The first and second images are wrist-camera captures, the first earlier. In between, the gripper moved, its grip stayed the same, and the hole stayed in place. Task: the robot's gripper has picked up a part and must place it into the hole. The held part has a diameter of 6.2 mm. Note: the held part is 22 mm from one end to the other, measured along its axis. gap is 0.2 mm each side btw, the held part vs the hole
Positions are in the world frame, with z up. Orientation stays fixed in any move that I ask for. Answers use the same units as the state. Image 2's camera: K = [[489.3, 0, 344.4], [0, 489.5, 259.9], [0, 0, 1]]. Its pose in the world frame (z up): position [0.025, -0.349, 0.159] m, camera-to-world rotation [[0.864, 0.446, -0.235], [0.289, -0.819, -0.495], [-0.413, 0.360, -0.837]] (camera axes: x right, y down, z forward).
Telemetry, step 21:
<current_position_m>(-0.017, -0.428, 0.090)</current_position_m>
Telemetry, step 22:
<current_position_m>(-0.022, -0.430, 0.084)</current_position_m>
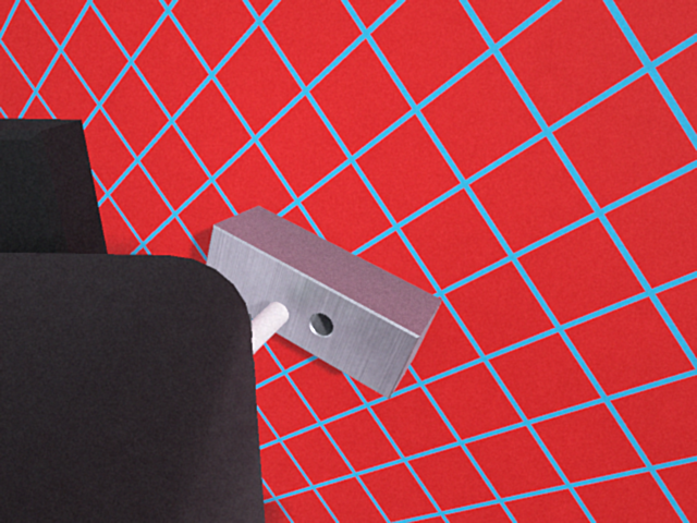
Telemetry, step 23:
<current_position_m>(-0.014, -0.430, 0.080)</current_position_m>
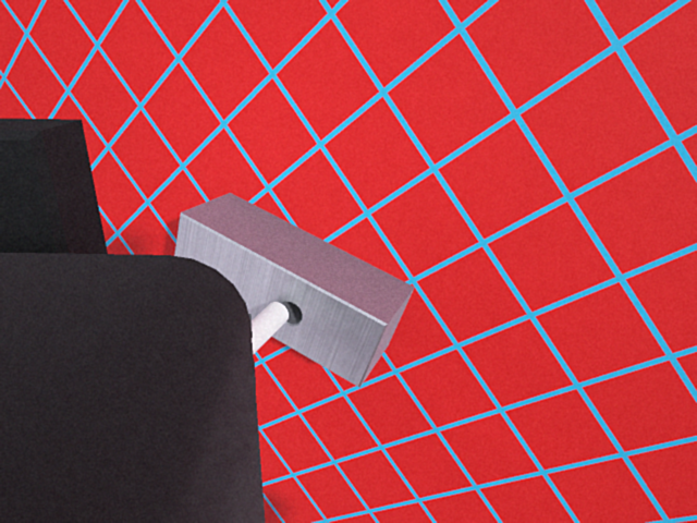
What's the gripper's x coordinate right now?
-0.014 m
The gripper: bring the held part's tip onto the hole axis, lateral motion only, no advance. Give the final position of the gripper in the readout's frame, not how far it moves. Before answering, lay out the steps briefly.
Now at (-0.014, -0.430, 0.080)
Move by (0.003, 0.000, 0.000)
x: -0.014 + 0.003 = -0.011
y: -0.430 + 0.000 = -0.430
z: 0.080 + 0.000 = 0.080
Answer: (-0.011, -0.430, 0.080)
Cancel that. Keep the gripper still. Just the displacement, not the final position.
(0.000, 0.000, 0.000)
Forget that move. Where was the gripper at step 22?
(-0.022, -0.430, 0.084)
